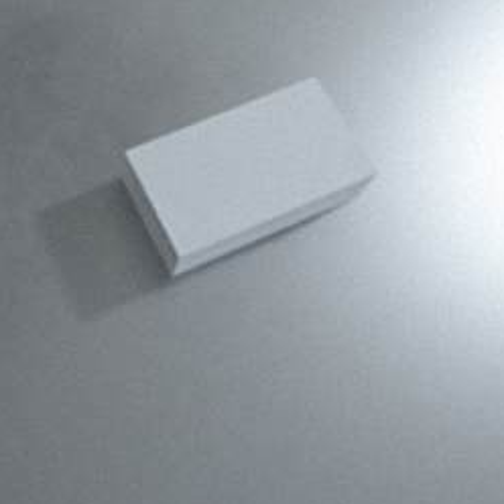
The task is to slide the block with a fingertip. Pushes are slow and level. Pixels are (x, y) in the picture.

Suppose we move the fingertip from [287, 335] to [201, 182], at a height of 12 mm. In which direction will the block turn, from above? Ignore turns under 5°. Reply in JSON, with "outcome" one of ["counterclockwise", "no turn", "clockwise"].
{"outcome": "clockwise"}
